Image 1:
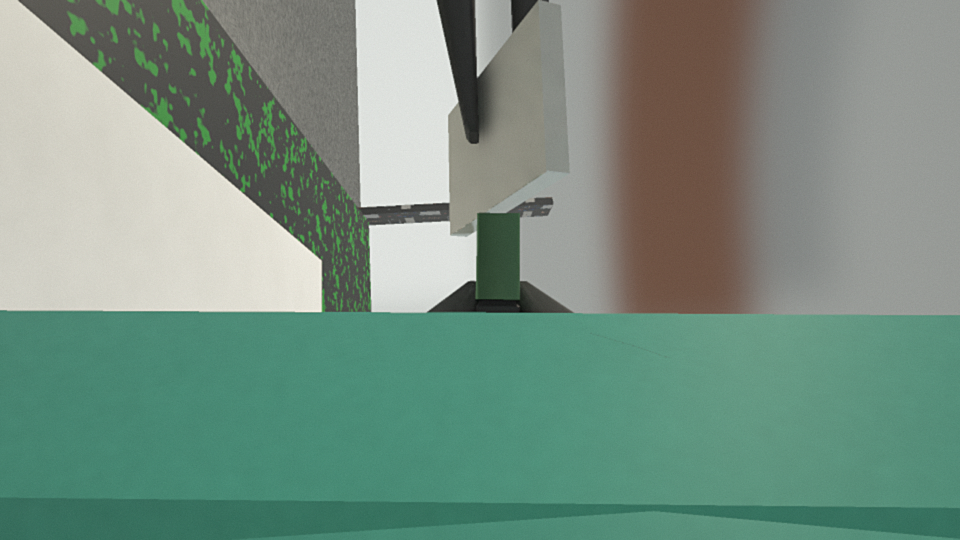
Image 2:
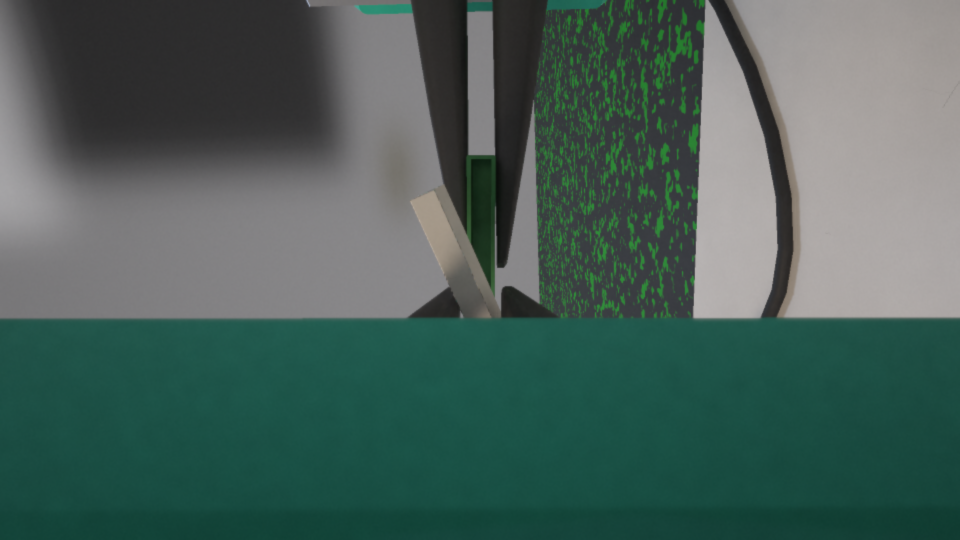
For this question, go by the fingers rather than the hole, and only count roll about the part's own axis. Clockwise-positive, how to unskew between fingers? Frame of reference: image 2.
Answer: +23.9°

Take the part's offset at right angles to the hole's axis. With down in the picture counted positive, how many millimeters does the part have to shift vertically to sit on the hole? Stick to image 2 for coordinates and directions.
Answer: -5.6 mm

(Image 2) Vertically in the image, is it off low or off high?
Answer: Low

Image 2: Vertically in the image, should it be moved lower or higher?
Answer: Higher

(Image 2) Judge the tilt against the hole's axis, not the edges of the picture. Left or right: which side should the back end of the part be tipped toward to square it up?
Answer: Left

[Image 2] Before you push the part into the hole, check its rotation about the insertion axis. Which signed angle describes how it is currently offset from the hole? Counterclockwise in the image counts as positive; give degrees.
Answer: +23.9°
